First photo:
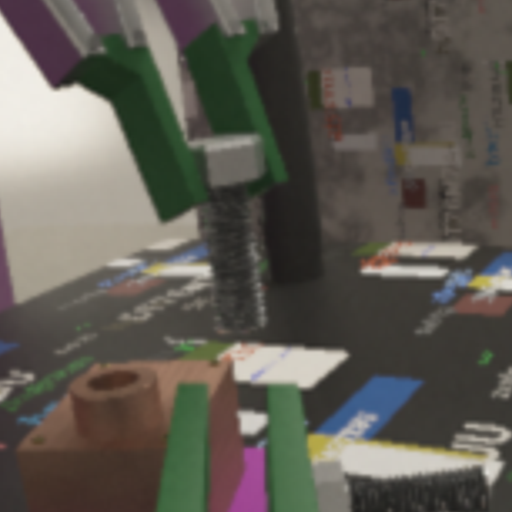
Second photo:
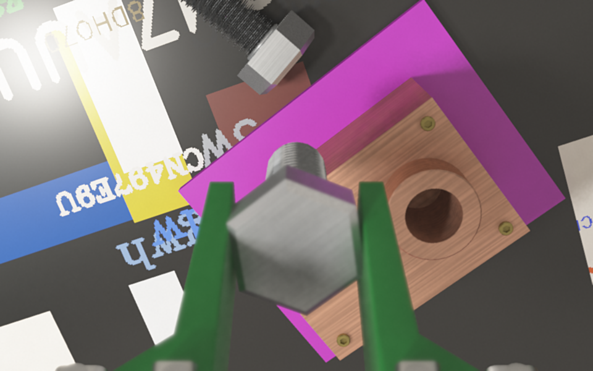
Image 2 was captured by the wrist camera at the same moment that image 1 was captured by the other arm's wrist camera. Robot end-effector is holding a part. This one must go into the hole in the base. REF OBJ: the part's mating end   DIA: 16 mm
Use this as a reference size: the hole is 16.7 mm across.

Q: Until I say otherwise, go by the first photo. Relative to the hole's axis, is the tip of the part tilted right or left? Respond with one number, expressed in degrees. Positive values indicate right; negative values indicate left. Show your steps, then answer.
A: Tip at (241, 326)
50 mm back along its center line: (219, 167)
If it were straight, that would be at (223, 167)
The difference has a component of 3.5 px left
At about 3.35 px/mm, that's 3.5 / 3.35 = 1.0 mm
Its tail end leans asin(1.0 / 50) = 1° that way, so its tip points right
=> 1

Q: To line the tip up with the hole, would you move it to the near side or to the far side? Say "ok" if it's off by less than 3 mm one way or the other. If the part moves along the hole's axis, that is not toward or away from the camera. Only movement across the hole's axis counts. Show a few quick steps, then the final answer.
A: The first photo: tip at (241, 326), hole at (112, 380)
The second photo: tip at (296, 169), hole at (433, 216)
Let g be the gap along the axis, d the offset away from the first photo's camera, and s the offset to the right in the first photo
s ≈ 41.5 mm
In the first photo it looks 9.9 mm out along the axis: 0.94 g + 0.33 d - 0.03 s = 9.9
In the second photo it looks -26.5 mm across the axis (right is positive): -0.9 d - 0.44 s = -26.5
Solving: g = 8.6 mm, d = 9.2 mm
=> Near side
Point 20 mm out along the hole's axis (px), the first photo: (102, 317)
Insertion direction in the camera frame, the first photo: [0.11, 0.93, 0.36]
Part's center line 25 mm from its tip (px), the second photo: (296, 198)
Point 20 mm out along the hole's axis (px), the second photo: (447, 241)
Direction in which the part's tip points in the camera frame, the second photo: [0.00, -0.30, 0.96]
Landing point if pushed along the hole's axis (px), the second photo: (296, 161)
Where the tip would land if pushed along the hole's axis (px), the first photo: (244, 352)

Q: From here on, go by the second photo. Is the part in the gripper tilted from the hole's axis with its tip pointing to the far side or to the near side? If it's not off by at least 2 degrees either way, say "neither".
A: neither

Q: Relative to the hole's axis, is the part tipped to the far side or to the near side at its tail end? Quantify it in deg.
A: Far side, 1 degree
